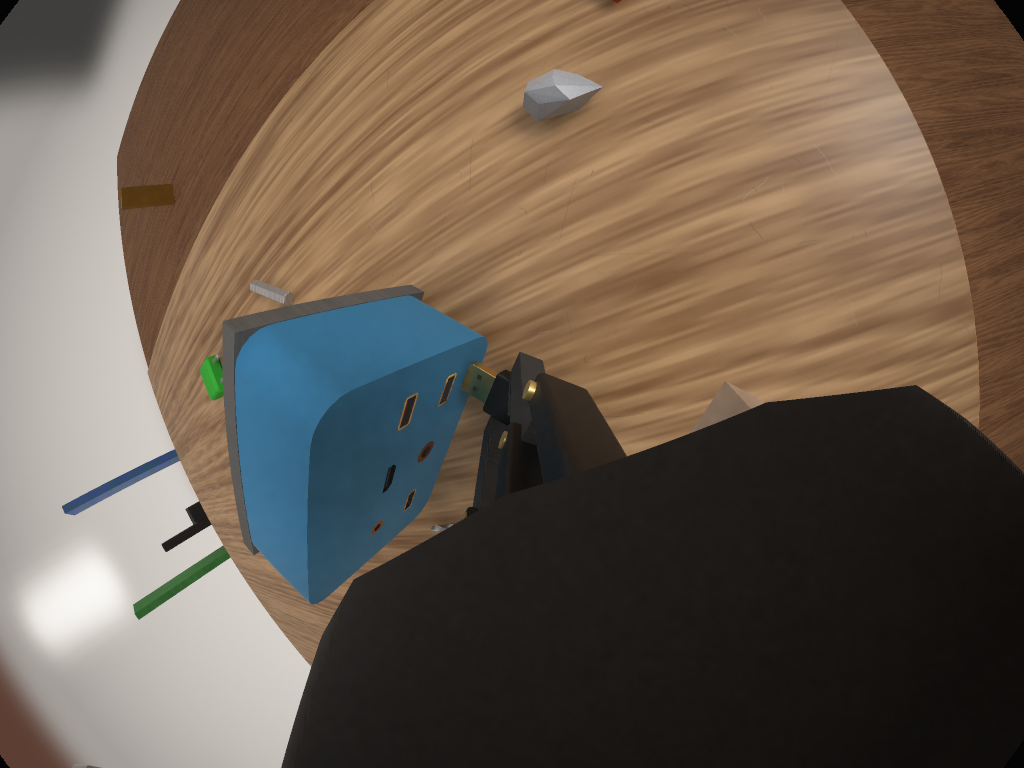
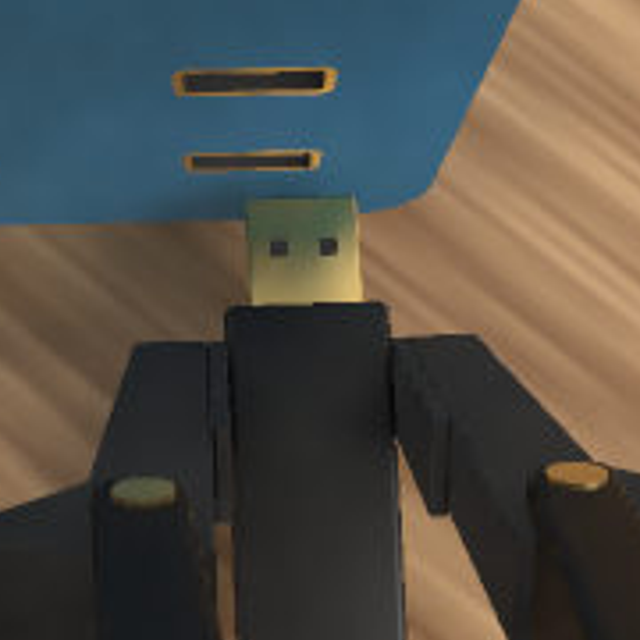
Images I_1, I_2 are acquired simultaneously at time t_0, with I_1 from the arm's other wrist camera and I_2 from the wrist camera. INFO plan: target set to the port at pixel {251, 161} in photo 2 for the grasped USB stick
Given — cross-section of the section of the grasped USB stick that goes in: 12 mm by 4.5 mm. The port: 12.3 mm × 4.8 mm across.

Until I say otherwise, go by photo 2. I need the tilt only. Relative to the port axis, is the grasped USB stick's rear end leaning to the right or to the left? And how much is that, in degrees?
right, 1°
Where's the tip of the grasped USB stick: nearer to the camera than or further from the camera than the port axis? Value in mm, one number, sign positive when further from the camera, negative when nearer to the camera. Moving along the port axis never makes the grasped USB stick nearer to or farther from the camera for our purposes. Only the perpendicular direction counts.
9.3
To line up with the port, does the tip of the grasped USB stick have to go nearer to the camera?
yes
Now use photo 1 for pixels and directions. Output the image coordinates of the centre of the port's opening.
(447,389)
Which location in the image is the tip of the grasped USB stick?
(467,374)
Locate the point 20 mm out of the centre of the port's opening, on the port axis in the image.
(490,417)
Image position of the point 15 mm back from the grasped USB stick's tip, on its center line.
(500,393)
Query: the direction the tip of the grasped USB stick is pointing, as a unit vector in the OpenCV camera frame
[-0.84, -0.50, 0.24]
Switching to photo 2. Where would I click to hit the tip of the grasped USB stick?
(299,202)
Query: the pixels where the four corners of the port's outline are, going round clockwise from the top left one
(191,156), (312,153), (310,166), (193,169)
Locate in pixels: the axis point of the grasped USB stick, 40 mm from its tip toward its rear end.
(317,570)
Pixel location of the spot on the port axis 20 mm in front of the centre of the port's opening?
(257,352)
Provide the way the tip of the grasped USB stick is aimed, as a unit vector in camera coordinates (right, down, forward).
[-0.04, -0.96, 0.28]
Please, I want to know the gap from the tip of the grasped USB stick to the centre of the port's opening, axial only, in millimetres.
2.0 mm
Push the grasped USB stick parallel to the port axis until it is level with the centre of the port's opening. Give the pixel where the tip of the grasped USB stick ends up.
(299,184)
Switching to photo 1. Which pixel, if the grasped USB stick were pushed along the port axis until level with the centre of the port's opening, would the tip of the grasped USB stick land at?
(463,371)
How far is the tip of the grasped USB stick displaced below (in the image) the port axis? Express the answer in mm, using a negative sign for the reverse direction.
-9.3
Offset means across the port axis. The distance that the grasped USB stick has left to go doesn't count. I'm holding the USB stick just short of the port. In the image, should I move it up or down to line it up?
down
